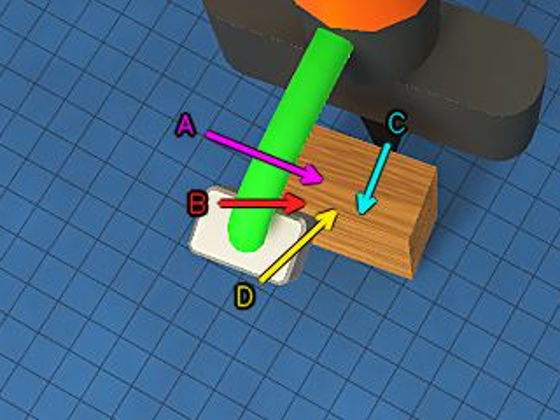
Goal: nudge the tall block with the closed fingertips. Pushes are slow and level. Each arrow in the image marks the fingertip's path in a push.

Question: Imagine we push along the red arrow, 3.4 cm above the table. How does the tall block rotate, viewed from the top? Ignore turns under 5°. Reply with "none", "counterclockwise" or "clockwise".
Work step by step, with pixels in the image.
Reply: The push goes from (221, 203) to (301, 203).
In the image, it goes mostly right.
The center of mass is at (355, 202).
The push's line passes through the center of mass.
Pushing right, through the center of mass, slides it with almost no turn.
Answer: none
